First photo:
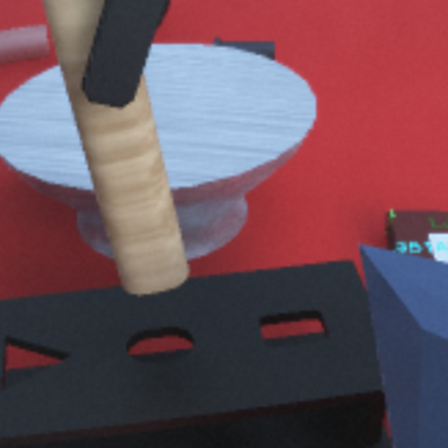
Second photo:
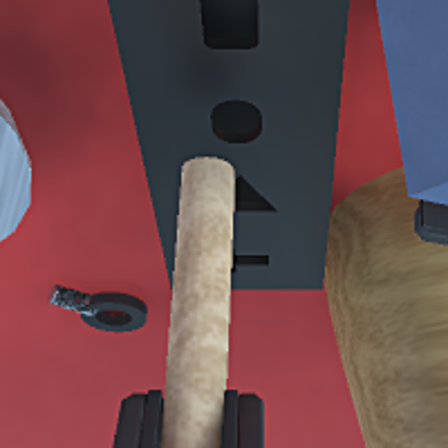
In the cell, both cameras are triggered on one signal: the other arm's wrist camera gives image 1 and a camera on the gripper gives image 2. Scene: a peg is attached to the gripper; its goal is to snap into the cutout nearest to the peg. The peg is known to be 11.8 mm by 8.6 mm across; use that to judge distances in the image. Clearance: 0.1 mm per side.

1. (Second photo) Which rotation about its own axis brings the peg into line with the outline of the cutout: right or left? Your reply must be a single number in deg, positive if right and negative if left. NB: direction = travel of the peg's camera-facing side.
-1
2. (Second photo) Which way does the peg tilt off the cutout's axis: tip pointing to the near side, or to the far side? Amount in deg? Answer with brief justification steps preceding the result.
Tip at (208, 175)
30 mm back along its center line: (198, 353)
If it were straight, that would be at (198, 343)
The difference has a component of 10.8 px to the far side
At about 2.88 px/mm, that's 10.8 / 2.88 = 3.8 mm
Its rear end leans asin(3.8 / 30) = 7° that way, so its tip points to the near side
Answer: Near side, 7°
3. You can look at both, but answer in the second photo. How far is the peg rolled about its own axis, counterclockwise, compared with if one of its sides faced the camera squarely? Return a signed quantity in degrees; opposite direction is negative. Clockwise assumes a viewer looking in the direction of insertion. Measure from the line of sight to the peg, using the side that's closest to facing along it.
5
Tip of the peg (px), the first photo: (155, 276)
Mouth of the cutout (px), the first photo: (160, 344)
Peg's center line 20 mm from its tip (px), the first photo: (129, 178)
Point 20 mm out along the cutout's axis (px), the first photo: (150, 253)
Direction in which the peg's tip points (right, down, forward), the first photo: [0.14, 0.77, 0.62]
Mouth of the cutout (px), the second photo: (236, 122)
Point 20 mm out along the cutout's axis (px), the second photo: (233, 218)
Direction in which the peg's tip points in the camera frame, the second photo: [0.02, -0.86, 0.52]
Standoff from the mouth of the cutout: 11.8 mm
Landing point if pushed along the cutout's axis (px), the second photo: (212, 120)
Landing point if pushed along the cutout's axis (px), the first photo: (160, 328)
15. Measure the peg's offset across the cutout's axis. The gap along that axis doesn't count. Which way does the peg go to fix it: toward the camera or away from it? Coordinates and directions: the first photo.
Toward the camera, 4.3 mm.
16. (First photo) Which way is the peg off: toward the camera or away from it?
Away from the camera, 4.3 mm.
